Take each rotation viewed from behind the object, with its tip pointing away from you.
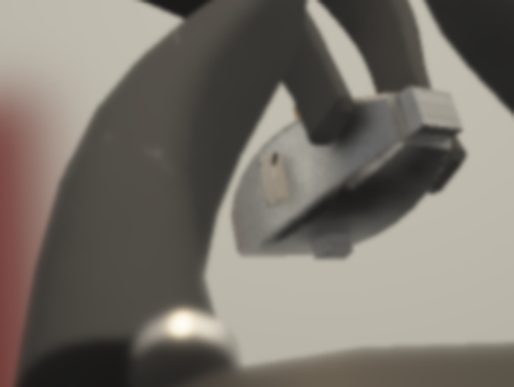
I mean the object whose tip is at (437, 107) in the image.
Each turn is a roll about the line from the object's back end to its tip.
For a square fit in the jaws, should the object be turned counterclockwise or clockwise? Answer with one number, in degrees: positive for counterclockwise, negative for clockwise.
16.0
